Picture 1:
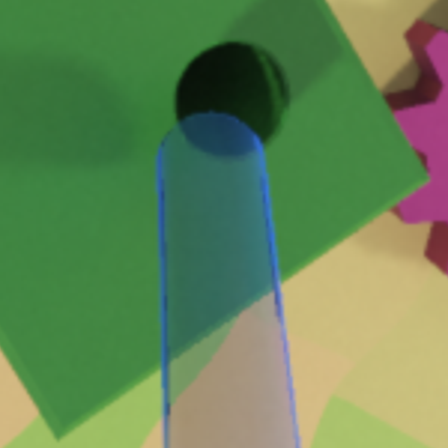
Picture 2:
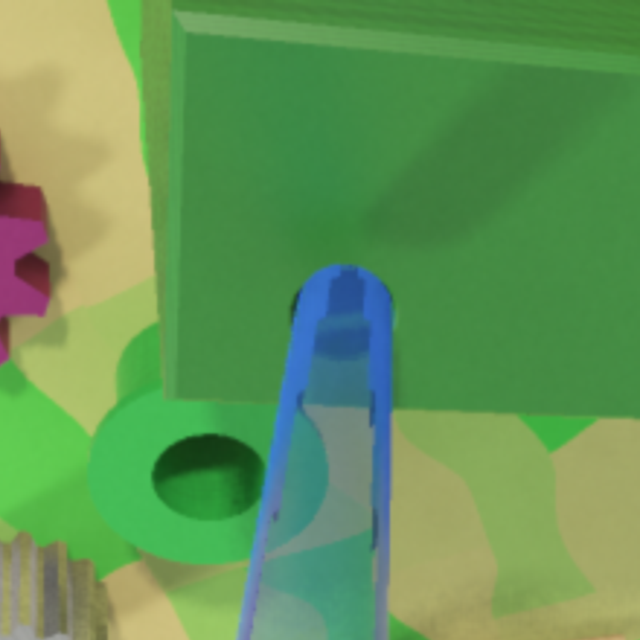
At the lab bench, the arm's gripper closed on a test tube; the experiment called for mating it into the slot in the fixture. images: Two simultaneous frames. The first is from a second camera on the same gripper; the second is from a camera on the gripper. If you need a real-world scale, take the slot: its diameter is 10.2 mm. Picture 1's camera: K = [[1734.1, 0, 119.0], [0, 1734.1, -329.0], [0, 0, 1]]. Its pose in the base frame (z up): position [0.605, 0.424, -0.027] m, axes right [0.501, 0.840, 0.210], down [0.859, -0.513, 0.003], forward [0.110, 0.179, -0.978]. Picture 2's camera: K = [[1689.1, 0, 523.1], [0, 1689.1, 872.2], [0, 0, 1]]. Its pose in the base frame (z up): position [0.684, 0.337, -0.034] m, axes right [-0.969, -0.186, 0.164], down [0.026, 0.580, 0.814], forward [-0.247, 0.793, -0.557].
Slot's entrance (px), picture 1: [231, 100]
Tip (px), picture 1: [210, 154]
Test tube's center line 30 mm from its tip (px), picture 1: [228, 409]
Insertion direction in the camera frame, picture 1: [-0.21, 0.00, 0.98]
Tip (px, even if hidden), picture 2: [345, 311]
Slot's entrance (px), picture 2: [344, 315]
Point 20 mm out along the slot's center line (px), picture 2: [367, 453]
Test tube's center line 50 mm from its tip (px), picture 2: [325, 519]
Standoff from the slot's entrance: 0.0053 m
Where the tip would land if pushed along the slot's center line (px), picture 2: [339, 276]
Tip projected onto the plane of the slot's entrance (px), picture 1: [194, 137]
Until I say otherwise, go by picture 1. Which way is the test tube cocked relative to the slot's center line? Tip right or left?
Right
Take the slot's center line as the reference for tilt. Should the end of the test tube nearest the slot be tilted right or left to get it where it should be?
left
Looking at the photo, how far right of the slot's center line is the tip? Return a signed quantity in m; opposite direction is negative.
-0.0034
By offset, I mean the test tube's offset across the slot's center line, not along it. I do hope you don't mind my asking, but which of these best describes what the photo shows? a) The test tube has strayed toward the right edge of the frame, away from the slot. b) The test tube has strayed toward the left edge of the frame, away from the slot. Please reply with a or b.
b
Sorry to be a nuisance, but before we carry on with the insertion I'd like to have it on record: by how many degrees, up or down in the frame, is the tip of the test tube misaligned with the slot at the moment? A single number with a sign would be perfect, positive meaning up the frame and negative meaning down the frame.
+18°
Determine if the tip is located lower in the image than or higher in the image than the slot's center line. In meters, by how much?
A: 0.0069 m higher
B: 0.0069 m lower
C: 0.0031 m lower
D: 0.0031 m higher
C
